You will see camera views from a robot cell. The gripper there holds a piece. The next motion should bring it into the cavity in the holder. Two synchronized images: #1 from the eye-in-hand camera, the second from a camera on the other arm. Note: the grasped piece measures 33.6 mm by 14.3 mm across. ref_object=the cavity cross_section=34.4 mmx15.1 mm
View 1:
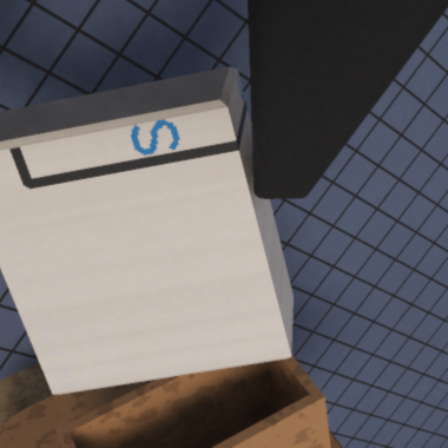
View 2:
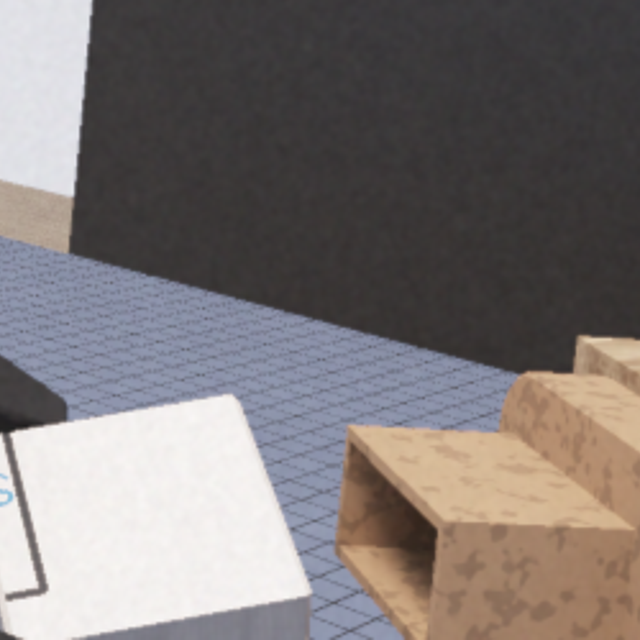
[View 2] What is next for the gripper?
Tilt the piece's tail end 12.1 degrees toward the top of the picture and 4.8 degrees to the near side, pivoting on its leading end. Twist it 29.4 degrees counterclockwise, as seen from its tail end. Move the piece 1.0 mm toward the bottom of the picture and 0.6 mm to the near side. Then push it straight in.
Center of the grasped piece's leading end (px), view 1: (179, 348)
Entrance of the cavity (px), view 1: (189, 413)
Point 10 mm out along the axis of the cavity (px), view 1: (178, 370)
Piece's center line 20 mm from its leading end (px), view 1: (140, 228)
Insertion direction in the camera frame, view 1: [0.10, 0.81, 0.58]
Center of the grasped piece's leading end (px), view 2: (272, 524)
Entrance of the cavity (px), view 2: (385, 538)
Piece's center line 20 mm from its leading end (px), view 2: (123, 551)
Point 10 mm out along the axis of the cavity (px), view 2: (311, 534)
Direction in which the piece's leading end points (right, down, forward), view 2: [0.98, -0.15, 0.09]
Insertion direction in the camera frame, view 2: [0.99, 0.08, 0.12]
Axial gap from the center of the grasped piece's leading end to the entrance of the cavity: 15.1 mm
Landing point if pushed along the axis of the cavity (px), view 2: (383, 529)
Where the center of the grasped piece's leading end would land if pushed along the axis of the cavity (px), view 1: (197, 413)
